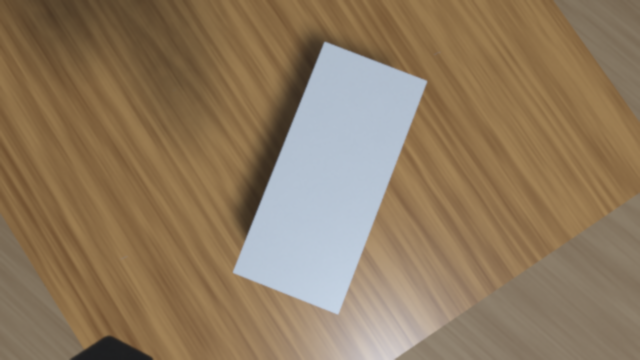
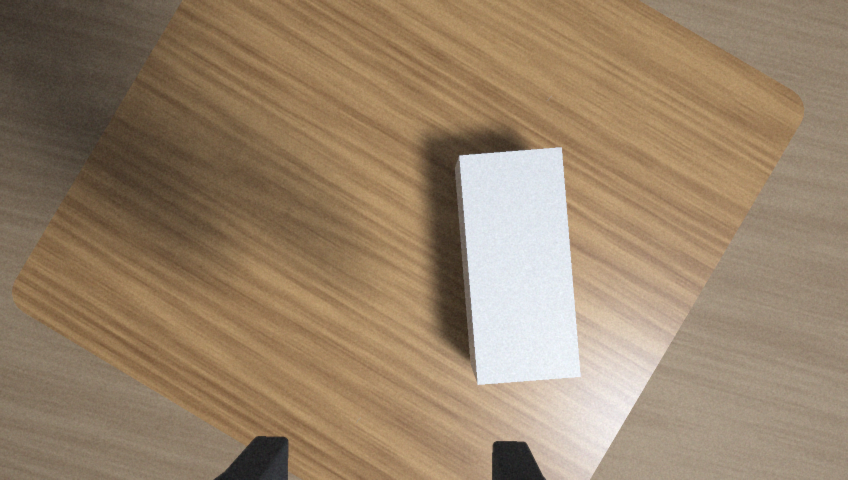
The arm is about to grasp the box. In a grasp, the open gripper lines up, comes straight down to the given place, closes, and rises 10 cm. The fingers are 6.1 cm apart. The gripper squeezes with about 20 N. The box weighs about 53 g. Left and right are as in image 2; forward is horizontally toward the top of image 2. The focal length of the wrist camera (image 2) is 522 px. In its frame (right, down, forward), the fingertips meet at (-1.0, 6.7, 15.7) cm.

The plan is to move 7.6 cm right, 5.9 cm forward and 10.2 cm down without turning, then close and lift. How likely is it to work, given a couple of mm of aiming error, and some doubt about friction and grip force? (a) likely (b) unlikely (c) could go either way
b

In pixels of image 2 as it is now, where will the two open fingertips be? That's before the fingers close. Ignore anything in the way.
(495, 256) and (619, 259)

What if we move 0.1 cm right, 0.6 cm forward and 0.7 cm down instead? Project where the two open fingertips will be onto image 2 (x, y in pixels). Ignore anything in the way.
(297, 432) and (491, 436)
